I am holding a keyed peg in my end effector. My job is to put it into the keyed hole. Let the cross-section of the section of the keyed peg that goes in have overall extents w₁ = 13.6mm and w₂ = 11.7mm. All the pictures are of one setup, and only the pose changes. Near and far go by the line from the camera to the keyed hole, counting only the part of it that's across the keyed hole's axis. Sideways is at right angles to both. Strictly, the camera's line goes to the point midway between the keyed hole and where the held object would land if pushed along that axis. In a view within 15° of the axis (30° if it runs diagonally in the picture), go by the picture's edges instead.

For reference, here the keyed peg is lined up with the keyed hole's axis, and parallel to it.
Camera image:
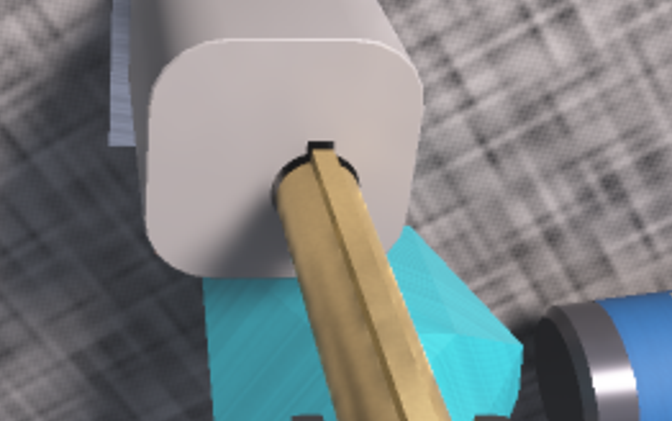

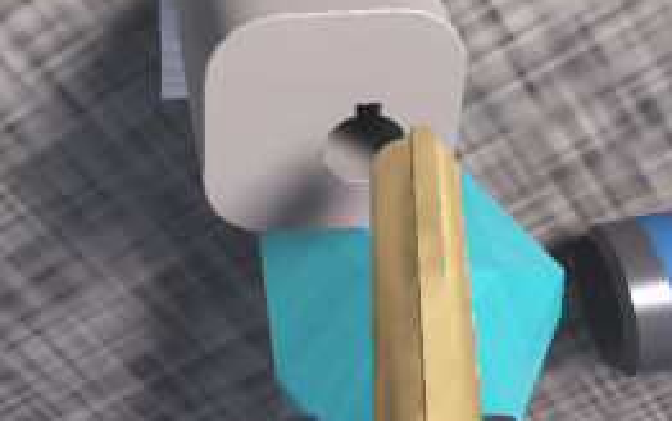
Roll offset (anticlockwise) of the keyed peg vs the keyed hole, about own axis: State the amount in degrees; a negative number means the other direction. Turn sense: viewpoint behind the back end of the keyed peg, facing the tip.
-3

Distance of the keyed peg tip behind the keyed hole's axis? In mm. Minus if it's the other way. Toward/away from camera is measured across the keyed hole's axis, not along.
-4.4

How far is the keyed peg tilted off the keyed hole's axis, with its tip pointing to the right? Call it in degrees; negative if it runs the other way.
+11
